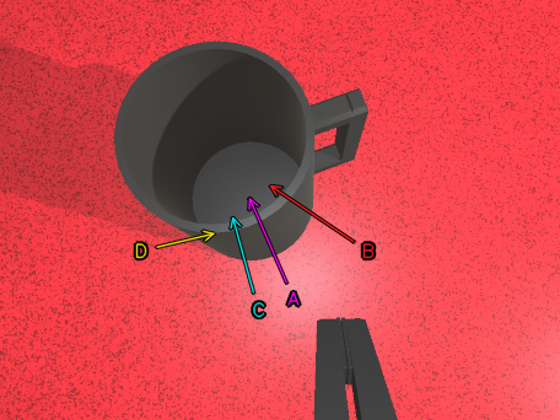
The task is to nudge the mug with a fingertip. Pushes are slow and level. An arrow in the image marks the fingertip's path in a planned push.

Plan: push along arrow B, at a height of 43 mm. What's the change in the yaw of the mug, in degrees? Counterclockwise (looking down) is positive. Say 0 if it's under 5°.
0

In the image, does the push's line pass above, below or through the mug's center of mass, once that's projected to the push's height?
Through it

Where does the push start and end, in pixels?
From (353, 241) to (271, 186)
